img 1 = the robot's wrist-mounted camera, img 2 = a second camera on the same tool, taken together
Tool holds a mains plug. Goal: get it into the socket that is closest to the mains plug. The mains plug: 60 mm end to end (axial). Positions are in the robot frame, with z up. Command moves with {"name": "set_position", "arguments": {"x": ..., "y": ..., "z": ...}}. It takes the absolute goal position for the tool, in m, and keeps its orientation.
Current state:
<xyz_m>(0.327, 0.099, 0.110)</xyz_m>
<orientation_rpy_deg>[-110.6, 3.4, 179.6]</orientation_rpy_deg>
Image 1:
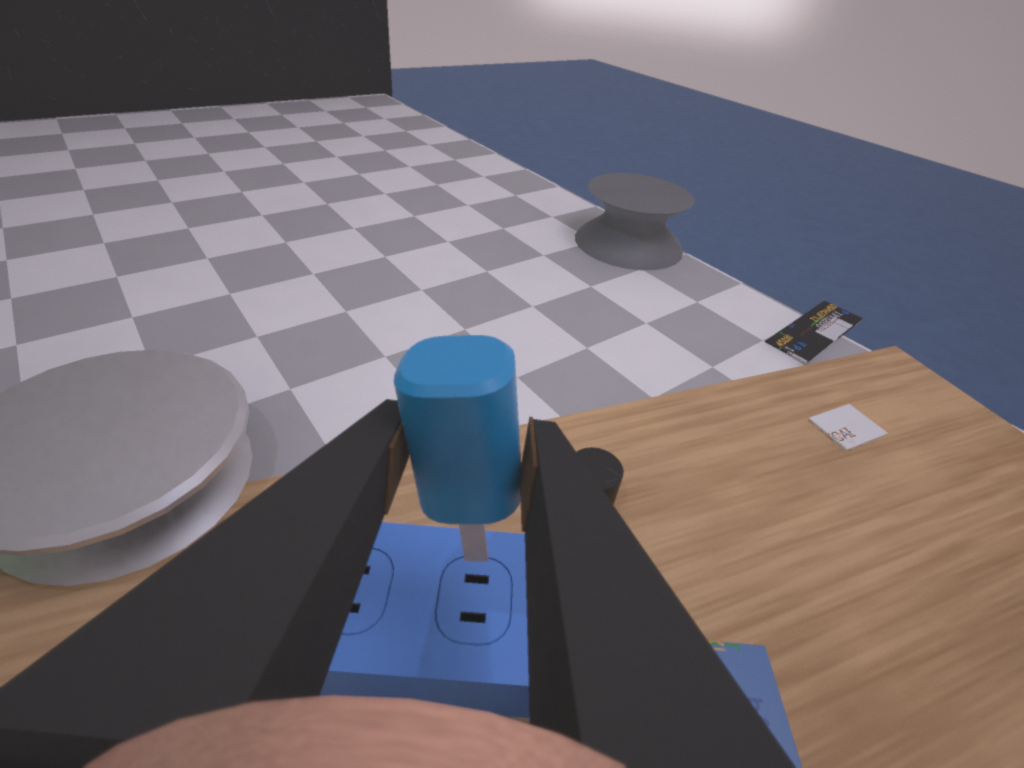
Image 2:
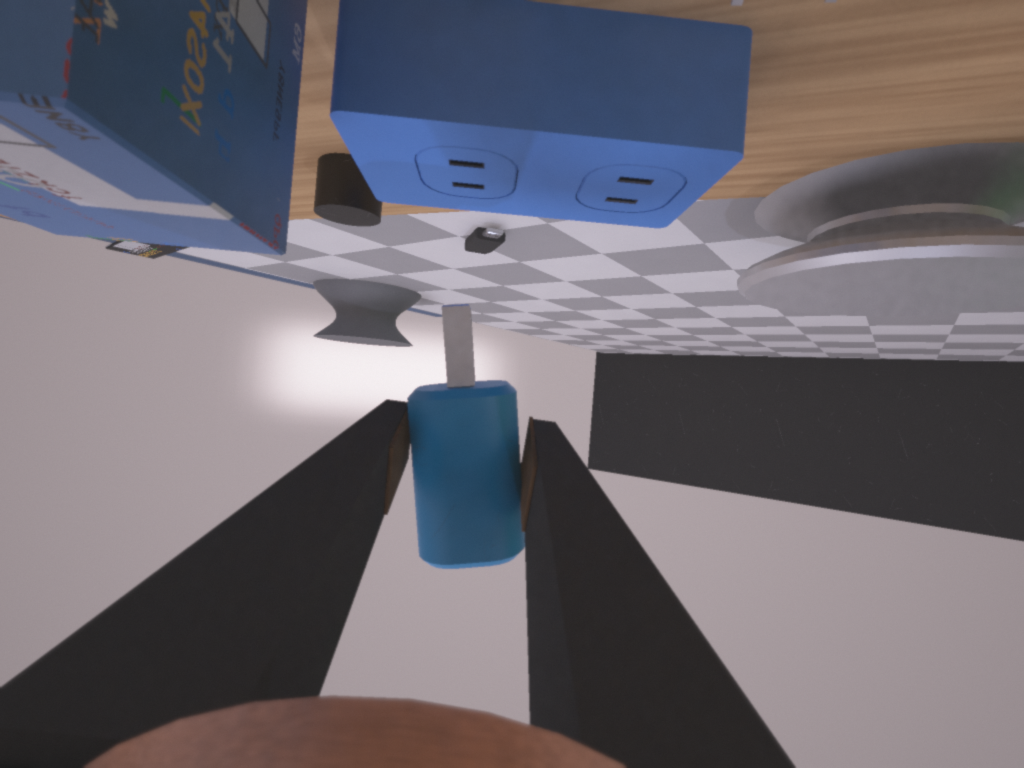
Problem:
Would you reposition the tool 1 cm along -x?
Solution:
{"name": "set_position", "arguments": {"x": 0.317, "y": 0.099, "z": 0.110}}
